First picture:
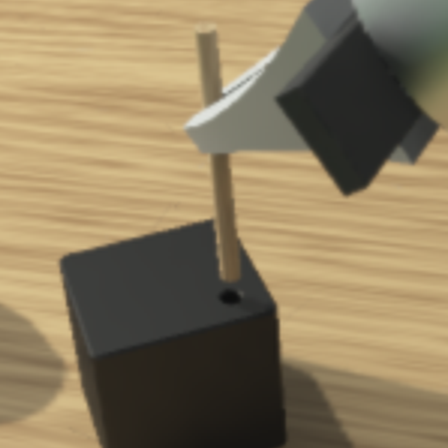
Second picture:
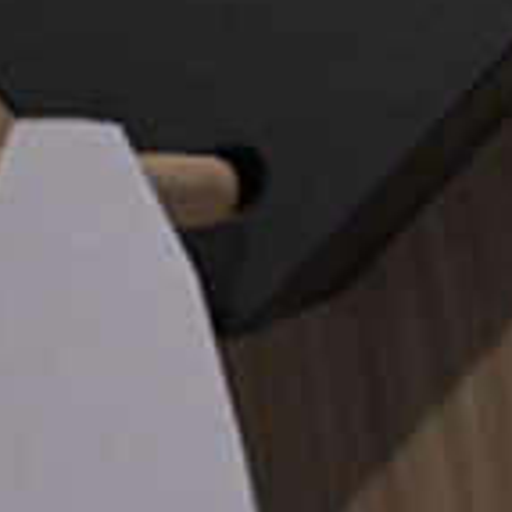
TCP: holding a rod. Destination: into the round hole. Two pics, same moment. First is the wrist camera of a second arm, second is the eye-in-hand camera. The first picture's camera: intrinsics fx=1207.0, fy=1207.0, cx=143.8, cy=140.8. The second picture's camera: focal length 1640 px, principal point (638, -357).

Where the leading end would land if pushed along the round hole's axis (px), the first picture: (233, 298)
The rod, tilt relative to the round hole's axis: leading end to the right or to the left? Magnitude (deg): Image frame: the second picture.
Right, 1°
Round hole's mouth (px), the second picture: (231, 180)
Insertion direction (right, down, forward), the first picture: [0.11, 0.84, 0.52]
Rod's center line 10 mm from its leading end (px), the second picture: (168, 192)
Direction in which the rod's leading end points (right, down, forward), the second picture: [0.02, 0.31, 0.95]
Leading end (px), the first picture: (231, 275)
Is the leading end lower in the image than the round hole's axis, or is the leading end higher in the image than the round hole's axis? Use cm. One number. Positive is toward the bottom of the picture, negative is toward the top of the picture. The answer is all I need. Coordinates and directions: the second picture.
+0.1
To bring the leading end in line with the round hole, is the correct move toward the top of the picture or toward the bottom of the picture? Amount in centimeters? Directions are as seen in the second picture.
Up, 0.1 cm
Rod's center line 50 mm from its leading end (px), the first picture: (213, 110)
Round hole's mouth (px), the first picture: (231, 296)
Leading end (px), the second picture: (204, 191)
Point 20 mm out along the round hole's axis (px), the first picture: (225, 234)
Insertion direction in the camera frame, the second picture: [0.00, 0.31, 0.95]
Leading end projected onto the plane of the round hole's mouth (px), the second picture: (226, 190)
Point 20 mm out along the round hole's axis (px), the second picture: (169, 181)
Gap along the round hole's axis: 0.8 cm
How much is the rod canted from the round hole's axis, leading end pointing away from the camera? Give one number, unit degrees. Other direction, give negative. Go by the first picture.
+1
